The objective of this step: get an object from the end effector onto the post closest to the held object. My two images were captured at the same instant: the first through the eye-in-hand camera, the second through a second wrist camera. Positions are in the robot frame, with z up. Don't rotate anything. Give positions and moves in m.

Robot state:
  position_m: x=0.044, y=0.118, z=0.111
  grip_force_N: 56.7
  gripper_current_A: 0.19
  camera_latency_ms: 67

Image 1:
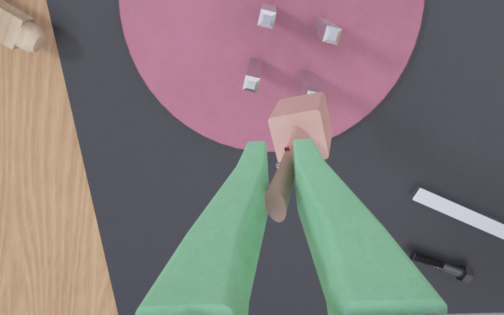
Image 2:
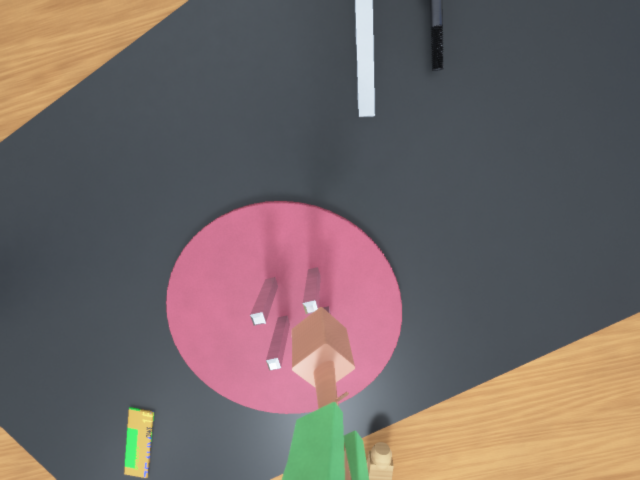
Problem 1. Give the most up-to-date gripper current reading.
0.19 A
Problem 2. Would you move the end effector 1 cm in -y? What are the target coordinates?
x=0.044, y=0.108, z=0.111
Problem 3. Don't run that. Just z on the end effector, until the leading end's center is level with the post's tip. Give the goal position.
x=0.044, y=0.118, z=0.097
